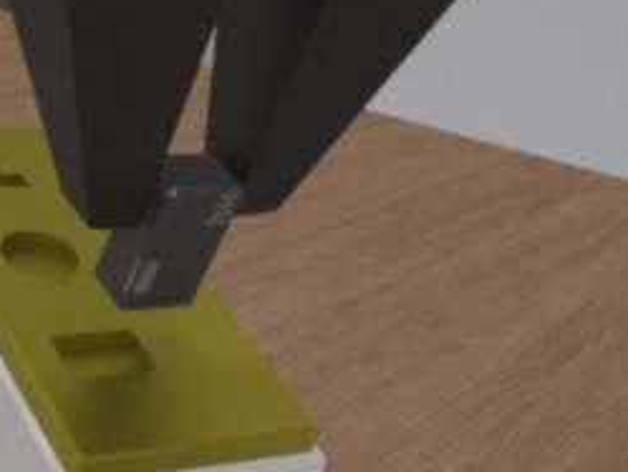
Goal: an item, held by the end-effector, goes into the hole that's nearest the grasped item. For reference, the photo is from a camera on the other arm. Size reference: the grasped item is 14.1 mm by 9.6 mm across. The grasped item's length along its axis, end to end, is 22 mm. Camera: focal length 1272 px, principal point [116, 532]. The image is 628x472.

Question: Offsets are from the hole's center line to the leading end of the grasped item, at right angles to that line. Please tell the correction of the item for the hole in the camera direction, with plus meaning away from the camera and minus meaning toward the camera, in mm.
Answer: -7.0 mm
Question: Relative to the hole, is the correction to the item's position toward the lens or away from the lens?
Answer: Toward the lens
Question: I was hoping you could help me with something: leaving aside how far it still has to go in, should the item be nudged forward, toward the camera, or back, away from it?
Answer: forward
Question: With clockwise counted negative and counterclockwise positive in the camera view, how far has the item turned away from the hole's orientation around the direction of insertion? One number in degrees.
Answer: +5°
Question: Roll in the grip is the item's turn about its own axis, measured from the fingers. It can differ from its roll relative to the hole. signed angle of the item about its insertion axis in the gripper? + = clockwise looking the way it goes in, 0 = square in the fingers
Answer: -5°
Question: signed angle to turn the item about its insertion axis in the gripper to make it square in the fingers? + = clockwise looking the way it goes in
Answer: +5°
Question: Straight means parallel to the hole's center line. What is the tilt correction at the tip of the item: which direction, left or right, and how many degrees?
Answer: Right, 6°
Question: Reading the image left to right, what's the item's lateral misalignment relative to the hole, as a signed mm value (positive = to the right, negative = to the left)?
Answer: +2.9 mm
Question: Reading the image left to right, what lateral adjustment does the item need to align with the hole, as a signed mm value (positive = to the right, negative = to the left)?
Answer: -2.9 mm
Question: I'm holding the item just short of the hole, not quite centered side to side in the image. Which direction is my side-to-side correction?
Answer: Leftward.
